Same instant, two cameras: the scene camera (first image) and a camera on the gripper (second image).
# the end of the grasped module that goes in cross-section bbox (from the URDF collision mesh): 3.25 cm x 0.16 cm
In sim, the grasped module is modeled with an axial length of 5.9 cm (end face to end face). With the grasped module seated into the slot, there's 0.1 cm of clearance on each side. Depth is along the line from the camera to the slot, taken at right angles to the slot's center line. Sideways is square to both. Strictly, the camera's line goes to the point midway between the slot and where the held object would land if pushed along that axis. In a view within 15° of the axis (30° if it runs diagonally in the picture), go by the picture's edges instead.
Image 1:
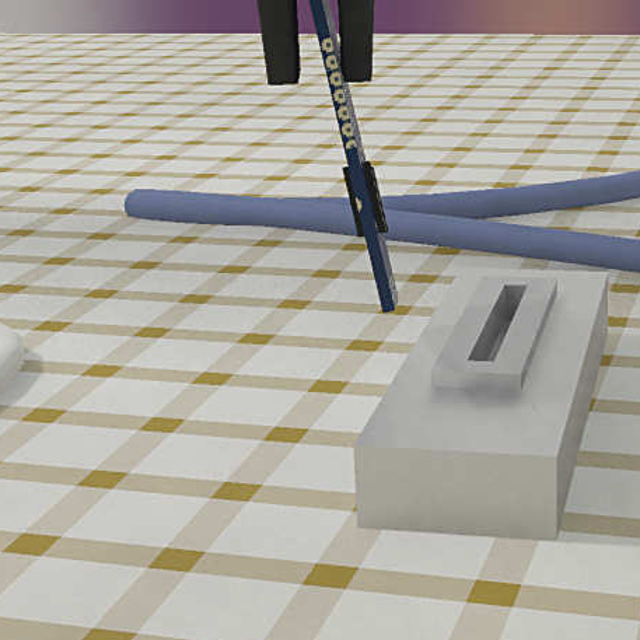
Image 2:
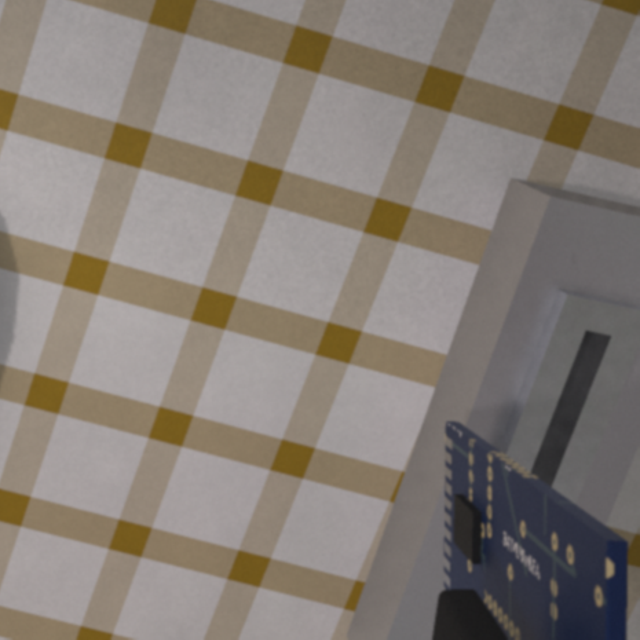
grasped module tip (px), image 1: [391, 306]
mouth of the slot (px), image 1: [499, 320]
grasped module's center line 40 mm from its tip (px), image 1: [323, 17]
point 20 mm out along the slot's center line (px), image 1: [498, 185]
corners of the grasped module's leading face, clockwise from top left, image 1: [388, 301], [399, 299], [395, 310], [382, 313]
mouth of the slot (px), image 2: [552, 449]
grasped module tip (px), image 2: [450, 543]
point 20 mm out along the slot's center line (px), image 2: [638, 525]
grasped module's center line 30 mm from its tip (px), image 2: [514, 620]
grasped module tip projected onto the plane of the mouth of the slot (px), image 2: [431, 519]
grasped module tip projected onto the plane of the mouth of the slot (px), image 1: [393, 348]
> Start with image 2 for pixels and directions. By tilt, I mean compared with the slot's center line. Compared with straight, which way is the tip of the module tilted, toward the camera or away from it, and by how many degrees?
Away from the camera, 19°
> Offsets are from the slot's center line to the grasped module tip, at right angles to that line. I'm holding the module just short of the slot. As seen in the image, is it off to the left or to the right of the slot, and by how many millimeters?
To the left, 18 mm
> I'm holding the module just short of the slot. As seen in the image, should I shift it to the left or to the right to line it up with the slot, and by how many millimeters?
To the right, 18 mm
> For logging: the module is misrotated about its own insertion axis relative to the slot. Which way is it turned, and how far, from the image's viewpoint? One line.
counterclockwise 13 degrees
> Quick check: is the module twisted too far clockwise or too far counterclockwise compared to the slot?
counterclockwise
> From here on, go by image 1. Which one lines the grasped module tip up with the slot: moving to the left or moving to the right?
right
